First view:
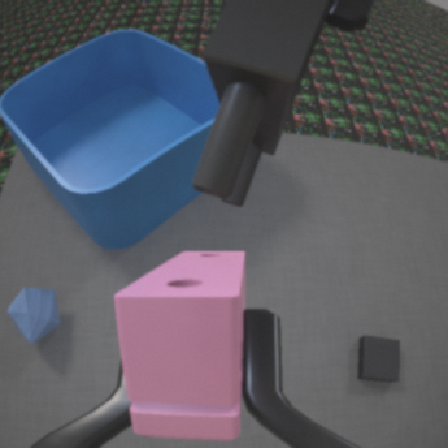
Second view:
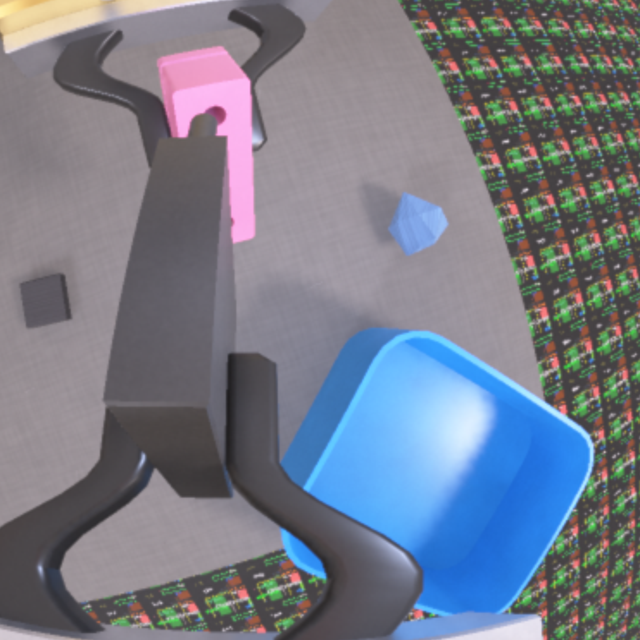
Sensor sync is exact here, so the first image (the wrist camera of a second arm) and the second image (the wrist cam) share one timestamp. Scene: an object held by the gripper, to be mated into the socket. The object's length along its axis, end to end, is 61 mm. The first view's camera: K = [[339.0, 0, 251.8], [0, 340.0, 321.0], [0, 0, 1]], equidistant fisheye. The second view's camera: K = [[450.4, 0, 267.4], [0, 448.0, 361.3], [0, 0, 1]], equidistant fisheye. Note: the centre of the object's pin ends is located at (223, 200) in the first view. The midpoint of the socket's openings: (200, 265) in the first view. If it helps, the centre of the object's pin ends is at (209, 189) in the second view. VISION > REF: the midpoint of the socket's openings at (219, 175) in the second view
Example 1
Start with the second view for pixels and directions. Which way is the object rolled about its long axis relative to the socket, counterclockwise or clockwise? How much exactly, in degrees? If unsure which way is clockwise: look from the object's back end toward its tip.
clockwise, 1°

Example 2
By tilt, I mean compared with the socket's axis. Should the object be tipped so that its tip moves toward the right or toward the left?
Its tip should move toward the left.

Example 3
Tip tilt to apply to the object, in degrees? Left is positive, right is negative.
+18°

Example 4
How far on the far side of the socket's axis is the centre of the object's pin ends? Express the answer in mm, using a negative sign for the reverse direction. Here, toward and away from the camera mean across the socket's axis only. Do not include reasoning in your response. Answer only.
-7.6

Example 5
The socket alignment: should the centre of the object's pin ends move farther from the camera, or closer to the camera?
farther
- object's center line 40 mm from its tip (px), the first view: (294, 17)
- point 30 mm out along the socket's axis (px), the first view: (201, 118)
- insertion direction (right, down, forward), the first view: [-0.01, 0.95, 0.31]
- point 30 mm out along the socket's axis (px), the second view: (257, 257)
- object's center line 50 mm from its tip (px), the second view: (192, 400)
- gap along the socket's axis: 12.7 mm
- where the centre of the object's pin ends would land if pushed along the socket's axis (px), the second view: (197, 159)
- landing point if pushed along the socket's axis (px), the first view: (223, 270)

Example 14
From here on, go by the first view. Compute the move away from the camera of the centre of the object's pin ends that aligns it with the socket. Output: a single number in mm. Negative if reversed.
+7.1
